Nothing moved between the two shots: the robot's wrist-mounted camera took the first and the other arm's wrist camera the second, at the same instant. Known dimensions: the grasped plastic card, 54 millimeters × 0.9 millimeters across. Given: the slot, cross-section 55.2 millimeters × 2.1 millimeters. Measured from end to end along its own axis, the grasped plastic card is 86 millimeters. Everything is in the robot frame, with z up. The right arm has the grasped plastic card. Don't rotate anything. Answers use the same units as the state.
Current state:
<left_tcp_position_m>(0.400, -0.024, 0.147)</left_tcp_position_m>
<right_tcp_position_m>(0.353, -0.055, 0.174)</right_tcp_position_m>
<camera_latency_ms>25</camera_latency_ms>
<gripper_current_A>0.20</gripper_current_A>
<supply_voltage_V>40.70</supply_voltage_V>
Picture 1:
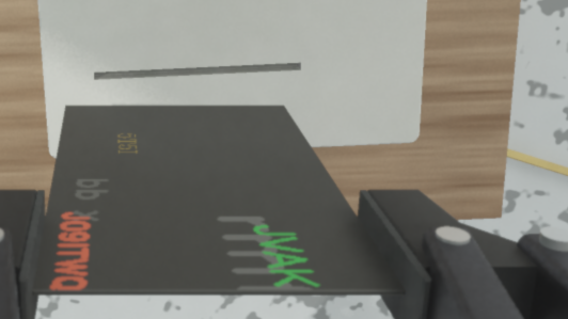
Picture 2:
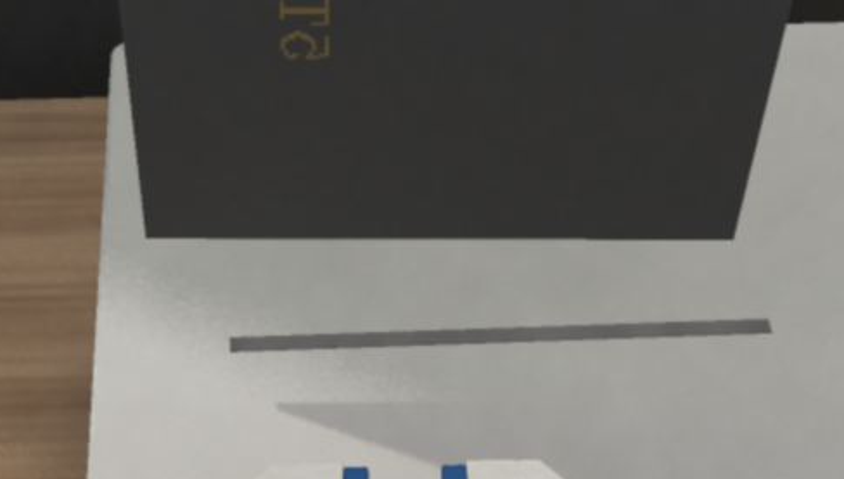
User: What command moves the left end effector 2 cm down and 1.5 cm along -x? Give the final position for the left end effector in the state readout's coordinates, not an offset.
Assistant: (0.385, -0.024, 0.127)

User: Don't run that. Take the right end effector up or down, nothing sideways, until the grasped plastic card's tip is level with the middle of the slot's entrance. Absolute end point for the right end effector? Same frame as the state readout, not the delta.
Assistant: (0.353, -0.055, 0.157)

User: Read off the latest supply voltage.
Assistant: 40.70 V
